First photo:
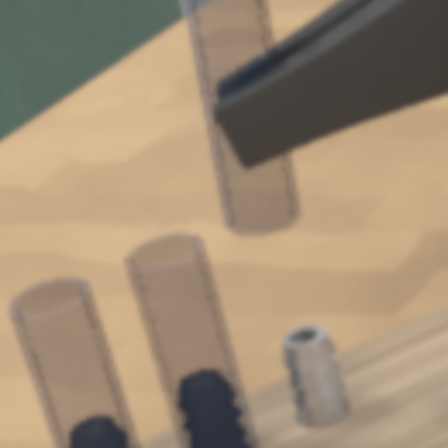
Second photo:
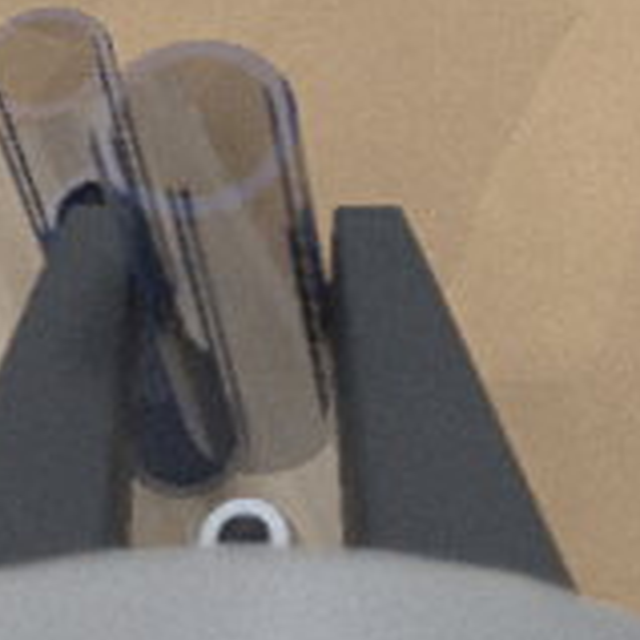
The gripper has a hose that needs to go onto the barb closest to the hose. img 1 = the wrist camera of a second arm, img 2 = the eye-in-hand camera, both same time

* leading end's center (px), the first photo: [263, 220]
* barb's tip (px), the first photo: [303, 335]
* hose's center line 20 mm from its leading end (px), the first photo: [245, 118]
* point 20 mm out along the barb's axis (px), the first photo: [280, 240]
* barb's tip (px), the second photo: [243, 539]
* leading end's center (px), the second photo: [264, 399]
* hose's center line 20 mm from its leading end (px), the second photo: [236, 291]
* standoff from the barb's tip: 22.6 mm
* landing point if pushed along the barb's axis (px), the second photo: [291, 513]
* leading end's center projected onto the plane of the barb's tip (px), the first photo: [289, 327]
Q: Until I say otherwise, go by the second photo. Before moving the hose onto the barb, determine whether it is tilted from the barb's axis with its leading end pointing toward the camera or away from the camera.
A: away
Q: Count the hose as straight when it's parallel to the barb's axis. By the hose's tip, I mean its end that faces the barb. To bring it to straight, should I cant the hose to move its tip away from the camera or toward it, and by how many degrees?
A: Tip toward the camera, 4°
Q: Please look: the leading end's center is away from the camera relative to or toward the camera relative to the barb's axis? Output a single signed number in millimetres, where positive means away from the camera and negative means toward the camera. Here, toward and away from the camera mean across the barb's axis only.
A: 1.3
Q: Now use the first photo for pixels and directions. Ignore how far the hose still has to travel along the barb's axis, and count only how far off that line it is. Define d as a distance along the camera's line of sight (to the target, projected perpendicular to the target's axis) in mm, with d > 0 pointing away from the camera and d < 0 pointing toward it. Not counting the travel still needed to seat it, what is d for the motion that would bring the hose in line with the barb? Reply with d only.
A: -4.7
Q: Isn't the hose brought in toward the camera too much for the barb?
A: No
